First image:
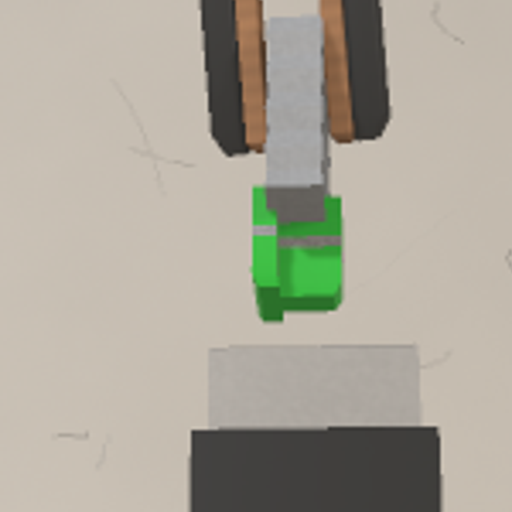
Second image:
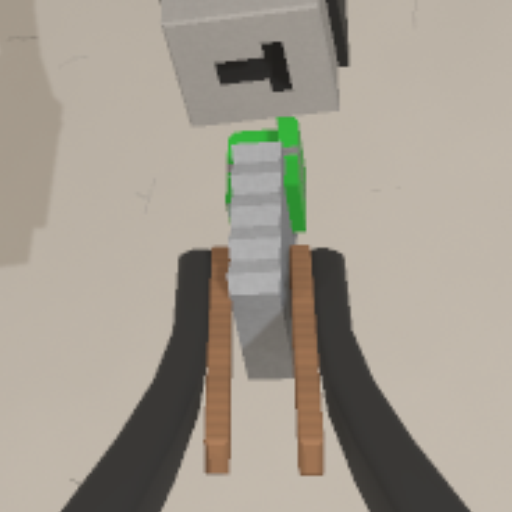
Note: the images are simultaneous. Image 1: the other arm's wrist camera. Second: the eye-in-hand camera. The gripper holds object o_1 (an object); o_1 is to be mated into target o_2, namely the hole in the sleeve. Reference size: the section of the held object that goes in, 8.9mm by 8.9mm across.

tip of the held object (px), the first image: (298, 304)
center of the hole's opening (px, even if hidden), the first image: (313, 391)
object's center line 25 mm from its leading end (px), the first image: (299, 100)
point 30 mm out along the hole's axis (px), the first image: (310, 138)
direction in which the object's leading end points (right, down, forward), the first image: [-0.03, 0.91, -0.41]
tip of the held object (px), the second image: (265, 138)
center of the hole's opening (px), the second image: (252, 70)
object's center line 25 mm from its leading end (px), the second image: (263, 303)
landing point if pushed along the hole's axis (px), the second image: (265, 76)
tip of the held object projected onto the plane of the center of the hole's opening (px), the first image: (299, 398)

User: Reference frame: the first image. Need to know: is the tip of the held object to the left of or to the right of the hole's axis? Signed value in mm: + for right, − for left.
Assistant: -1

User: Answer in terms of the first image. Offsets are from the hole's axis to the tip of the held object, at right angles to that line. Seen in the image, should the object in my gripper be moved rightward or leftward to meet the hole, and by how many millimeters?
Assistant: Rightward, 1 mm

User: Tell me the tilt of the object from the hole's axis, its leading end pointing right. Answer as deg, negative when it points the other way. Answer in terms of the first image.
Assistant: -1

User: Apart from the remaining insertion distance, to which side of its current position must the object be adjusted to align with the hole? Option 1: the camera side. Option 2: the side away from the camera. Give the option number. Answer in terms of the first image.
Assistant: 1

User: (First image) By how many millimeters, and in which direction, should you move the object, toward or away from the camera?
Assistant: 1 mm toward the camera

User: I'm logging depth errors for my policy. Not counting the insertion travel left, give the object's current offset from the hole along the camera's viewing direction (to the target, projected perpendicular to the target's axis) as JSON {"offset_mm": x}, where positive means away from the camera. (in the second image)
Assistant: {"offset_mm": 1}

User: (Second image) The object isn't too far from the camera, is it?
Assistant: Yes, it is.
